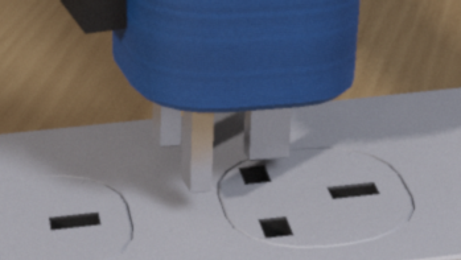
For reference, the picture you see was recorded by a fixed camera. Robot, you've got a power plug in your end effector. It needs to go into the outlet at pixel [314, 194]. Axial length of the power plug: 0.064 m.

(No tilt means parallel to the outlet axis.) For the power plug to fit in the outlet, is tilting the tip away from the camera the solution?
Yes

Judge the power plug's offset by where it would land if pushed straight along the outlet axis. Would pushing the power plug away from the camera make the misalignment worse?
Yes

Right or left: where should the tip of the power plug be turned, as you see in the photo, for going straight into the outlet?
right

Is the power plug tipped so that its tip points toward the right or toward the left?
Its tip points toward the left.

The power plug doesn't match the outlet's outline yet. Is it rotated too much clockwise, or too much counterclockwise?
It's rotated too much counterclockwise.

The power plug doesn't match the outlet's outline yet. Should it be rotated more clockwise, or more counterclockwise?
It should be rotated more clockwise.

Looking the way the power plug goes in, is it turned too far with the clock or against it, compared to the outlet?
Against it

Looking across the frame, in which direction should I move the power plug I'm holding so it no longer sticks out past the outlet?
To the right.

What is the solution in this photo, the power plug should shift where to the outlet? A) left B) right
B

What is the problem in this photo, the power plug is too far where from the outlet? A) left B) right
A
